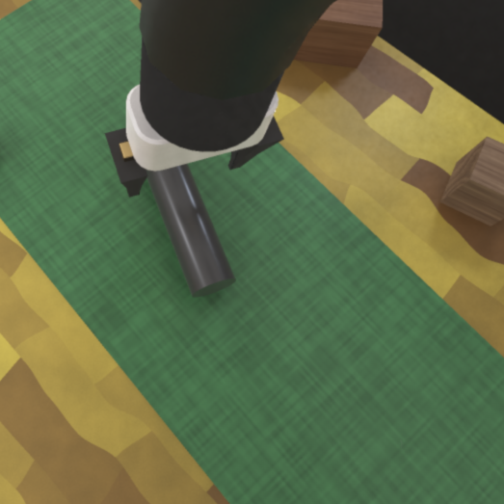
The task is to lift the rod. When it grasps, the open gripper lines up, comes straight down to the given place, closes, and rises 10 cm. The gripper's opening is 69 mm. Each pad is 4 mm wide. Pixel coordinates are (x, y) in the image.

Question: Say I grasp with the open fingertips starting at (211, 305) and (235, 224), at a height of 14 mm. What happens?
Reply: It slips out as the fingers close.
